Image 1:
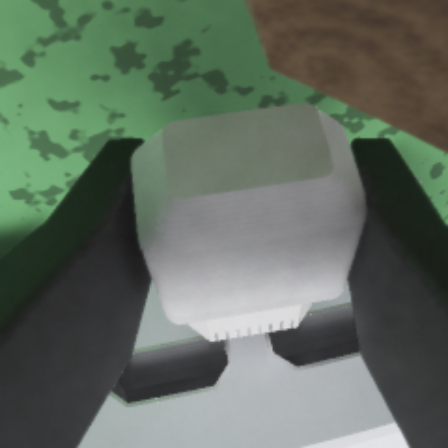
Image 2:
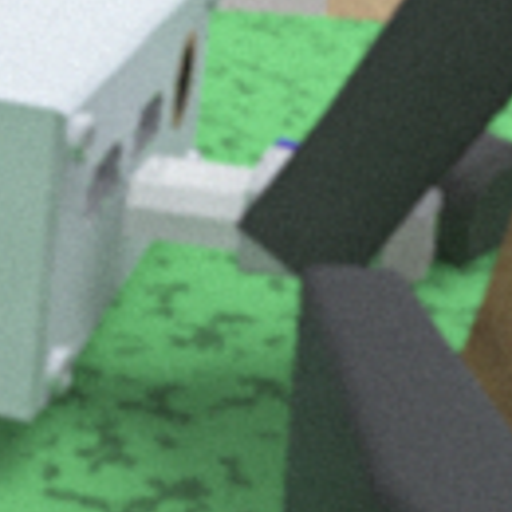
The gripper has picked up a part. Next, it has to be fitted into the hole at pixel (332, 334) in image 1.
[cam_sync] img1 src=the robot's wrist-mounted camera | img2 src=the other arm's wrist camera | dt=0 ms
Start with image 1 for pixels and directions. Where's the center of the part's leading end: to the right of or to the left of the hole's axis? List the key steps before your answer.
Tip at (250, 312), hole at (332, 334)
Gap along the axis ≈ 2.7 mm
Pushed straight in, it lands at (250, 319)
Its miss has a component of 82.8 px to the left
Scale that way ≈ 6.32 px/mm
Offset = 82.8 / 6.32 = 13.1 mm
=> Left

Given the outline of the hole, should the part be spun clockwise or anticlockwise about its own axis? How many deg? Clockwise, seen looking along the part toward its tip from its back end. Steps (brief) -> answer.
Across its tip, its midline runs from (189, 322) to (310, 301)
Matched to the hole, that would run from (189, 325) to (309, 299)
So it's rolled about 3° clockwise
=> Anticlockwise, 3°

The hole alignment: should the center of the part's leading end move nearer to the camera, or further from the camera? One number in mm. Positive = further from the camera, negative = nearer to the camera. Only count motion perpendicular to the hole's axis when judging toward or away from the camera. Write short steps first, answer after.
Image 1: tip at (250, 312), hole at (332, 334)
Image 2: tip at (139, 191), hole at (104, 178)
Let g be the gap along the axis, d the offset away from image 1's camera, and s the offset to the right in image 1
s ≈ -13.1 mm
In image 1 it looks 0.3 mm out along the axis: 0.38 g + 0.91 d + 0.16 s = 0.3
In image 2 it looks 5.4 mm out along the axis: 0.98 g + 0.01 d - 0.21 s = 5.4
Solving: g = 2.7 mm, d = 1.5 mm
=> -1.5

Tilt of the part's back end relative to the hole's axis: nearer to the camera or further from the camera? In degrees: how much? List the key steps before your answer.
If it were straight, the part would be seen about 24° from end-on
It's seen about 21° from end-on
Its back end leans 24 - 21 = 3° nearer to the camera, so its tip points further from the camera
=> Nearer, 3°
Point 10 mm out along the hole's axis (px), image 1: (338, 308)
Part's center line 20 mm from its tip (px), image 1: (248, 257)
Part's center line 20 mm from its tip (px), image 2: (271, 209)
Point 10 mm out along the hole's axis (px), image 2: (173, 191)
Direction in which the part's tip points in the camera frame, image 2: [-0.96, -0.17, 0.23]
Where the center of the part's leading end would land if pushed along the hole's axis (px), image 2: (121, 188)
